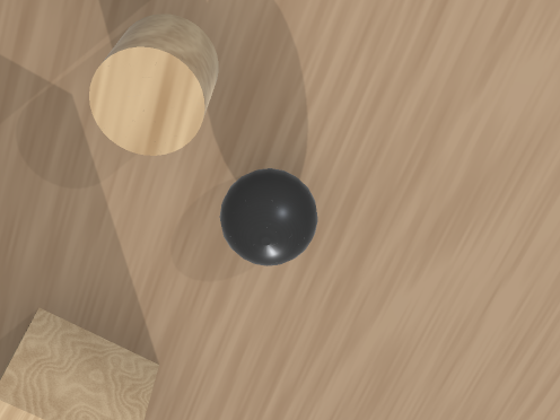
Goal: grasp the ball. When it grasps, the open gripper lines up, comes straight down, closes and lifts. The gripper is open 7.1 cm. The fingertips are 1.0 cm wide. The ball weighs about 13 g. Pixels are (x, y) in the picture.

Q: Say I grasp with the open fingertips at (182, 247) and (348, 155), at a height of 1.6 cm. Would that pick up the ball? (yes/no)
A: yes
